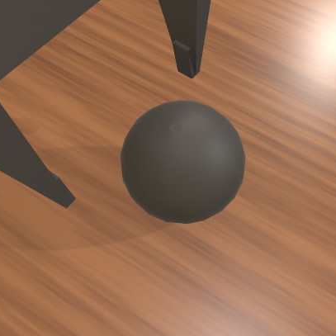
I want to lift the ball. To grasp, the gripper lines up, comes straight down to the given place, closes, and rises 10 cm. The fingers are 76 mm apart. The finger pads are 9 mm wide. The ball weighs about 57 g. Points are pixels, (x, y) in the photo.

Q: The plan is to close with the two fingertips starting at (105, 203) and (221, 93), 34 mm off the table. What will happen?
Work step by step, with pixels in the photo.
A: Way in: clear.
The fingers overlap it by 22 mm from their tips.
Width at the pads: 53 mm
Once gripped, the pads press on it about 15° from head-on.
Weight: about 57 g
Center of mass: (184, 162), 9 mm horizontally from the middle of where it's gripped
The pads can hold that.
Answer: It's held firmly, and lifts cleanly.
